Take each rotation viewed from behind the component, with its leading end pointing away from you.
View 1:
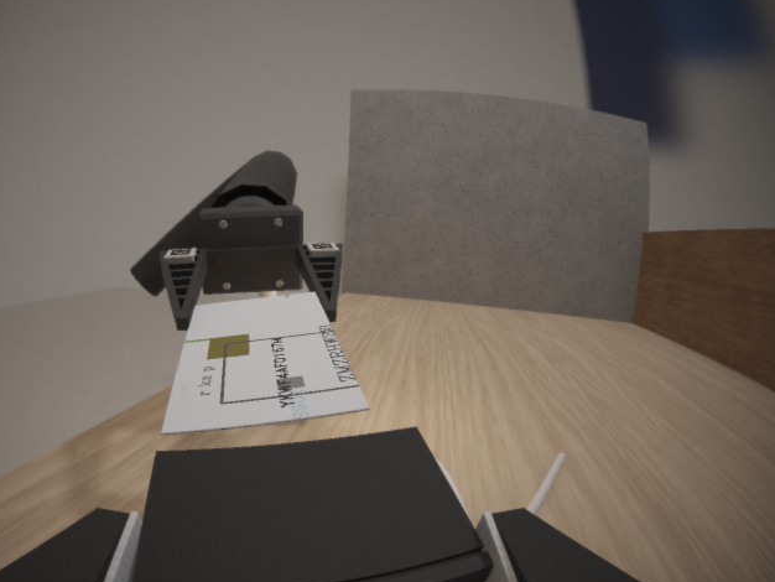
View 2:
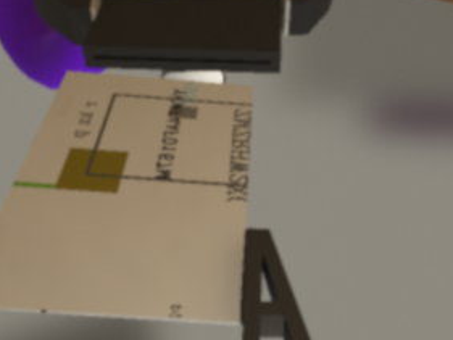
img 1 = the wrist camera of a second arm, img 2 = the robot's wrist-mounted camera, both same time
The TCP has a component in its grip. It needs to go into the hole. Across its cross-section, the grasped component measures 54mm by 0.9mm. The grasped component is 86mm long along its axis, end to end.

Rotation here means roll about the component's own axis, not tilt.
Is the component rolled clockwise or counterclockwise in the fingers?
Clockwise

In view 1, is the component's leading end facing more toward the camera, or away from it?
Toward

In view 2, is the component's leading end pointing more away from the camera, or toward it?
Away
